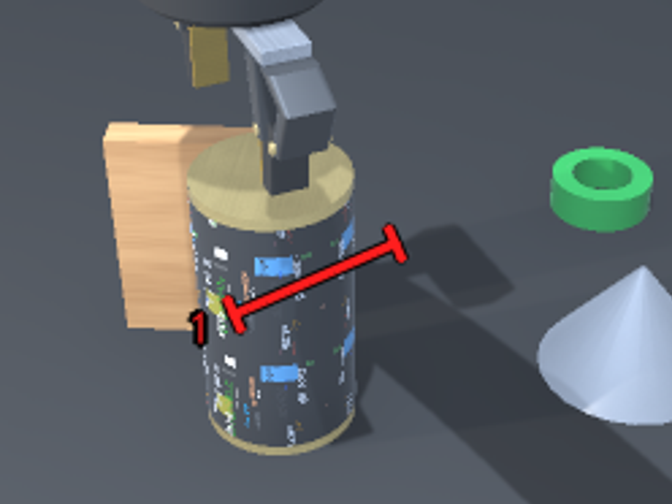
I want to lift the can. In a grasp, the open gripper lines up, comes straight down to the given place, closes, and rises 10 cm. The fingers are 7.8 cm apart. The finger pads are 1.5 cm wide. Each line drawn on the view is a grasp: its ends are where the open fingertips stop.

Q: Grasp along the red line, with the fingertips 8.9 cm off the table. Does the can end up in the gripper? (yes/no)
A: no
